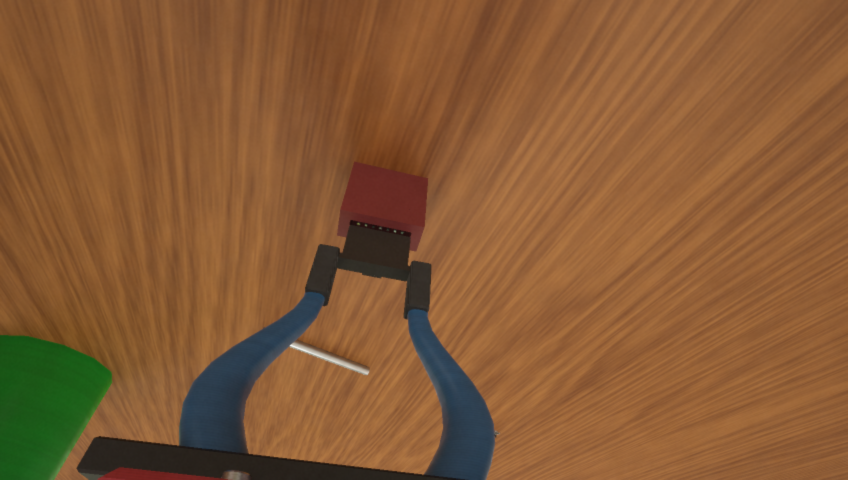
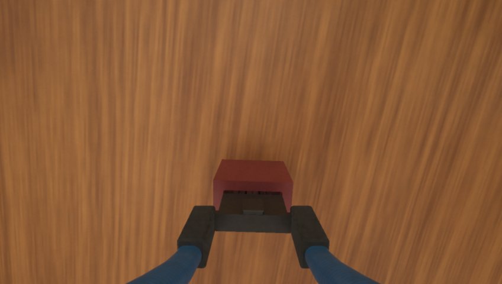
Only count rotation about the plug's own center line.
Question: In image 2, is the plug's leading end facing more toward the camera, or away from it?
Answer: away

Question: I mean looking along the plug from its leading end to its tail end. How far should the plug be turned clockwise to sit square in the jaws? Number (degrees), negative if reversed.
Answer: 2

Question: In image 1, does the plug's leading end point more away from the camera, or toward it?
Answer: away
